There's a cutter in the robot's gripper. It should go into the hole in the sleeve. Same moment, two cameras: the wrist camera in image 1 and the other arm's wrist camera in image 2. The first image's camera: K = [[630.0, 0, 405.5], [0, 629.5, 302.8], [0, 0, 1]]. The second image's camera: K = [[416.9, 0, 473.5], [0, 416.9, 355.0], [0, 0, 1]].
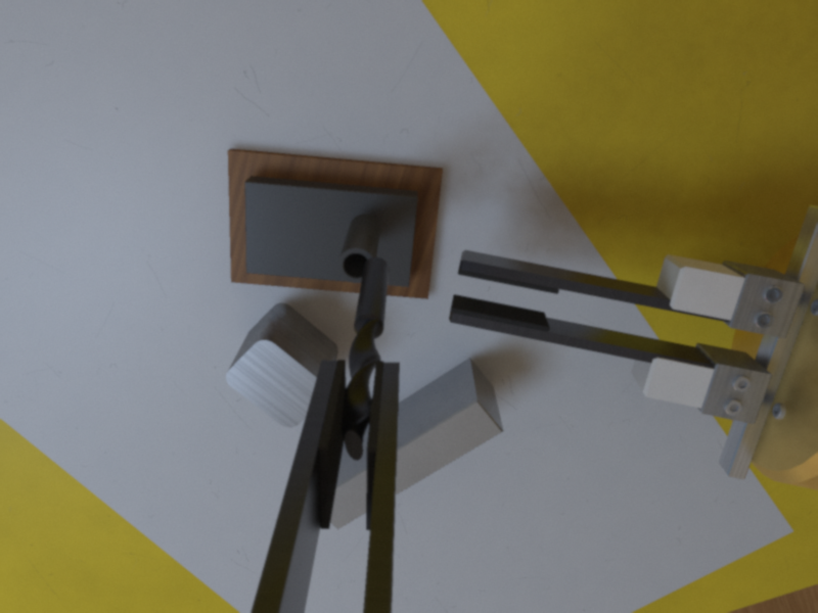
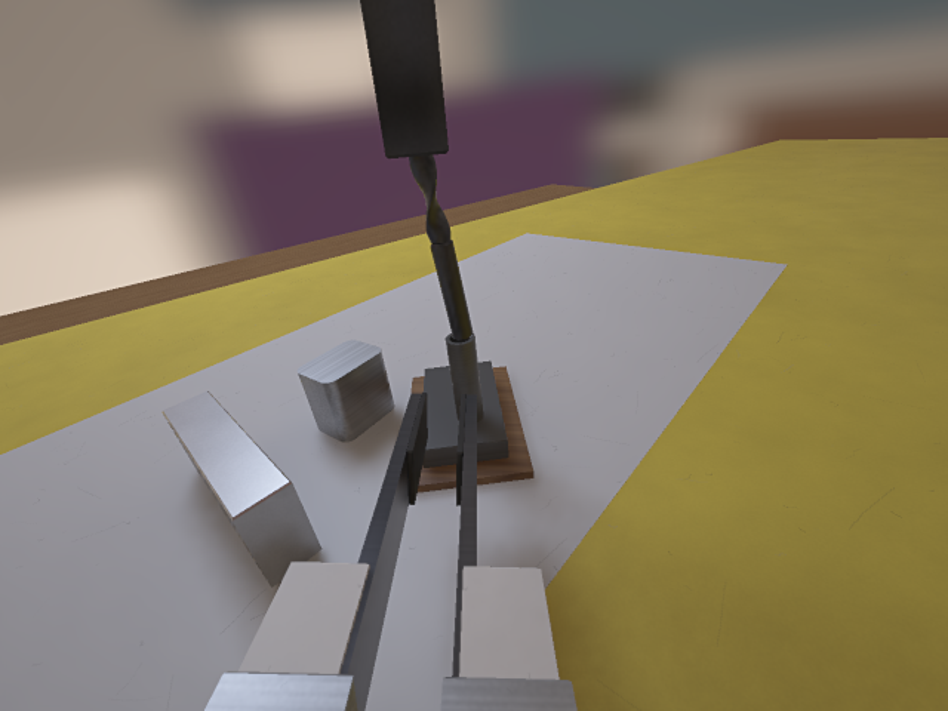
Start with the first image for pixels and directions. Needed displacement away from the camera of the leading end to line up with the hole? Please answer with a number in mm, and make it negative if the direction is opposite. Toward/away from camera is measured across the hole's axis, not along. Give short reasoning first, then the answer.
The first image: leading end at [376, 267], hole at [356, 265]
The second image: leading end at [463, 336], hole at [460, 337]
Let g be the gap along the axis, d the offset away from the first image's camera, and s the offset to the right in the first image
s ≈ 6.0 mm
In the first image it looks -0.8 mm out along the axis: 0.36 g + 0.93 d - 0.04 s = -0.8
In the second image it looks 0.3 mm out along the axis: 0.89 g + 0.06 d - 0.46 s = 0.3
Solving: g = 3.6 mm, d = -2.0 mm
So: 2.0

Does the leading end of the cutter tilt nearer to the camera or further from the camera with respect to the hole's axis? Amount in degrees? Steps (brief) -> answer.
If it were straight, the cutter would be seen about 21° from end-on
It's seen about 26° from end-on
Its rear end leans 26 - 21 = 5° further from the camera, so its leading end points nearer to the camera
So: nearer, 5°
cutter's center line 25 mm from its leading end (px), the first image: [371, 309]
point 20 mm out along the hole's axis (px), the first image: [350, 291]
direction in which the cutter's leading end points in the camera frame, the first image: [0.01, -0.49, 0.87]
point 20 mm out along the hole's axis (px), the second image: [453, 287]
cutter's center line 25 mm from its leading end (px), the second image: [447, 271]
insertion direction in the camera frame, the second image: [0.10, 0.86, 0.50]
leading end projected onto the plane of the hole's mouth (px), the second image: [464, 344]
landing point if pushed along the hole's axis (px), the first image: [377, 263]

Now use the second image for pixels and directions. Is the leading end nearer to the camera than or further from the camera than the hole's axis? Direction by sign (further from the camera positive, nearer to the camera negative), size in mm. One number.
-6.2
